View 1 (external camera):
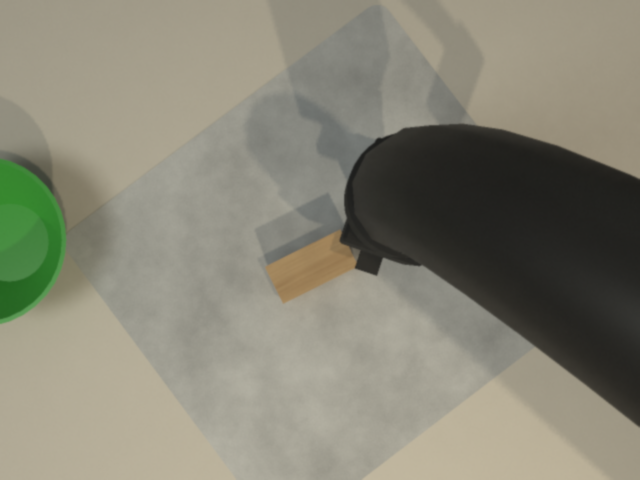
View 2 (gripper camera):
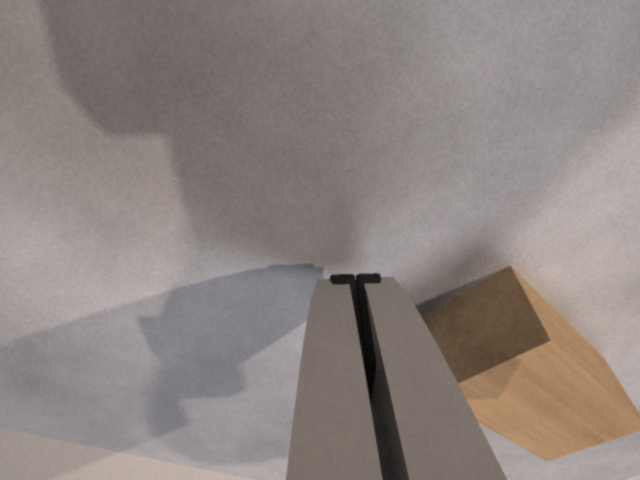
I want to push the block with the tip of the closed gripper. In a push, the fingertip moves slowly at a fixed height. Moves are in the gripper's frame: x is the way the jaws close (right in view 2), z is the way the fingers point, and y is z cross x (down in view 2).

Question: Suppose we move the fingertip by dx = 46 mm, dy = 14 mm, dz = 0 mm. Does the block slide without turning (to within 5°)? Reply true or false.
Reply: false

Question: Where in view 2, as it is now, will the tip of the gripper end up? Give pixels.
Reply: [519, 328]

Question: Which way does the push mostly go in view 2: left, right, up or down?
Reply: right

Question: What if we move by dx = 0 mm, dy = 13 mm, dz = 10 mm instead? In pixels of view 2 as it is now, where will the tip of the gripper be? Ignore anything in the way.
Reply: [347, 300]

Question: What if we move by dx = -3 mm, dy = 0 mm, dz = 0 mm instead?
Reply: [340, 299]

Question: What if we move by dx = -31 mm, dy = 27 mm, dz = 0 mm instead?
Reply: [241, 364]
